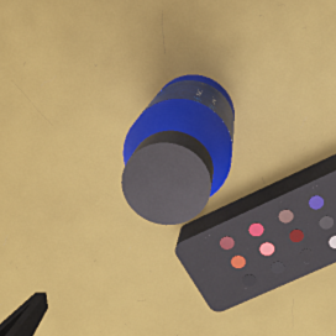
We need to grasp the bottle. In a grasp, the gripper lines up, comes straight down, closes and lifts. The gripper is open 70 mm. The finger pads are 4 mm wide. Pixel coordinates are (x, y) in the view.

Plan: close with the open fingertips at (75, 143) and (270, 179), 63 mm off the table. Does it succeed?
Yes.
